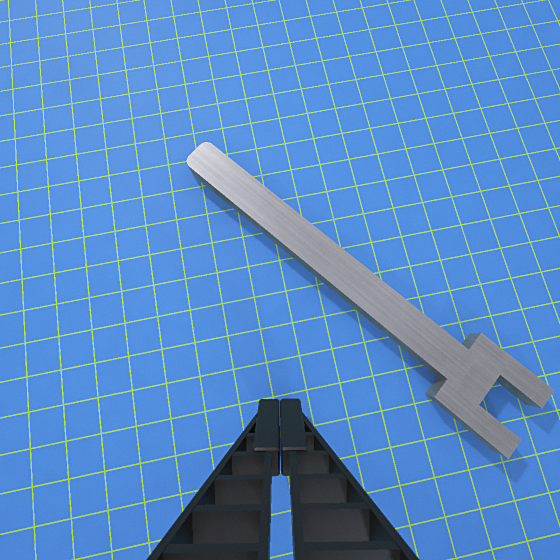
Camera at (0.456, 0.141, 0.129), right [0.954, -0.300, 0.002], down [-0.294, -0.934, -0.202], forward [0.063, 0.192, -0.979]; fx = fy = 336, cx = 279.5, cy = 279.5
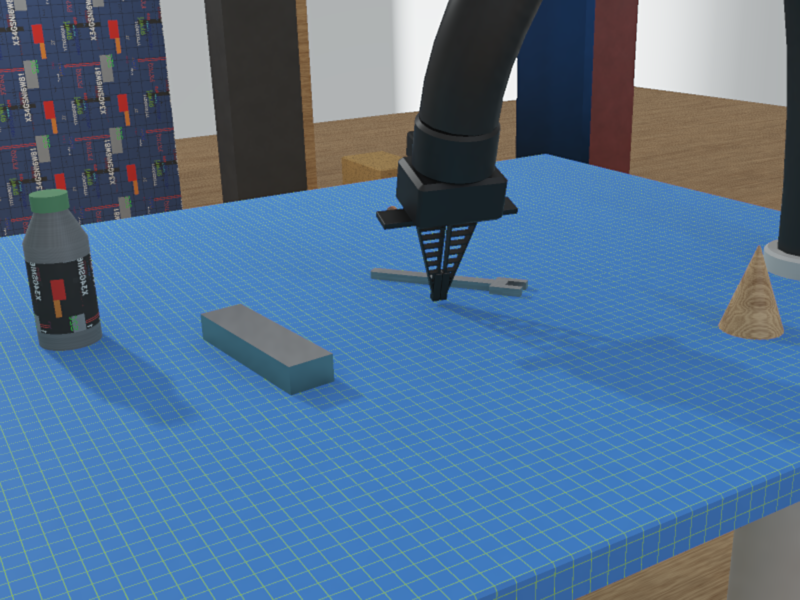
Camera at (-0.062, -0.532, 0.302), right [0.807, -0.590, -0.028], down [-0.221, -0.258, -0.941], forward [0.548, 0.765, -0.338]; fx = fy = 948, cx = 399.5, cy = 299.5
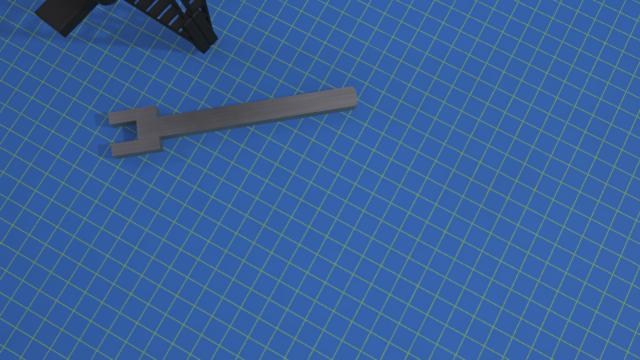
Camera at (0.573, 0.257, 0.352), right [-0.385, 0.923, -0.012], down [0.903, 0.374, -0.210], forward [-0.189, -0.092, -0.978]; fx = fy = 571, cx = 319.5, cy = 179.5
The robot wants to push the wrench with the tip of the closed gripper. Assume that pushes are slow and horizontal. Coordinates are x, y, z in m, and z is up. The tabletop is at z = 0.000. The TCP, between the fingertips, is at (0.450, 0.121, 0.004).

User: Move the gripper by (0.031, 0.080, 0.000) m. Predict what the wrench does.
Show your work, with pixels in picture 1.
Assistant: The push goes from (279, 409) to (293, 184).
In picture 1, it goes mostly up.
The center of mass is at (362, 290).
The push's line passes left of the center of mass.
Pushing up, left of the center of mass, turns it clockwise.
Answer: It slides, and turns clockwise by about 20° (seen from above).
